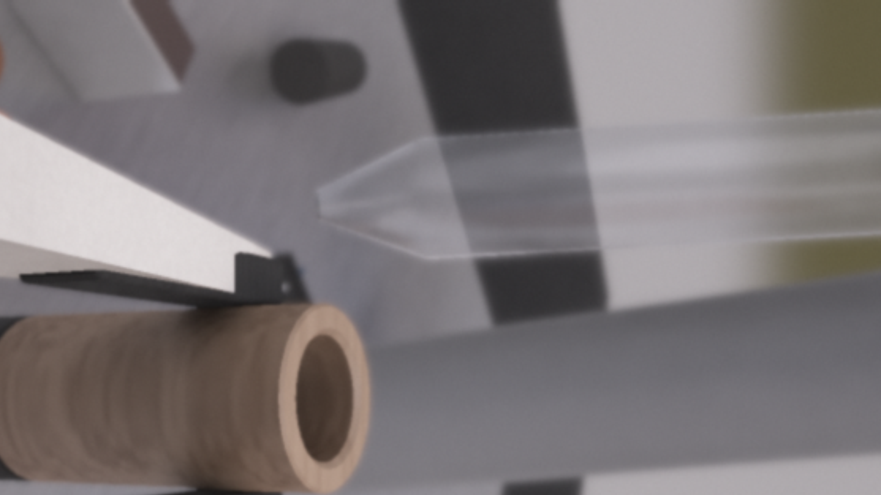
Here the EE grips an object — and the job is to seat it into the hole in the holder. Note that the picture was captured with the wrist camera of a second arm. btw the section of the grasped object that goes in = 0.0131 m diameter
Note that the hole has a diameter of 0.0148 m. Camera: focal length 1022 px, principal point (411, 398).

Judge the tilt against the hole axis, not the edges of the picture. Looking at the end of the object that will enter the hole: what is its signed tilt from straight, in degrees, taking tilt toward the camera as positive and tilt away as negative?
20°
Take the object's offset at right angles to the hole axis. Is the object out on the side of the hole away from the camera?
No
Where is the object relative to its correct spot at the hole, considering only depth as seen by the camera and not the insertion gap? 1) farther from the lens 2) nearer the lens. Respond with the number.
2
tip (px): (317, 205)
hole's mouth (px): (330, 398)
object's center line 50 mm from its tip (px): (779, 178)
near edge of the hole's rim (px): (298, 405)
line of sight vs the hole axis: 62°
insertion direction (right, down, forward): [-0.92, 0.00, 0.39]
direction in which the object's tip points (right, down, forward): [-1.00, 0.05, 0.06]
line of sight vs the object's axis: 82°
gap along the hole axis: 0.7 mm
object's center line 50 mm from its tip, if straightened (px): (802, 164)
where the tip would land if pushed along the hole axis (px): (312, 206)
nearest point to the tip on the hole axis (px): (336, 398)
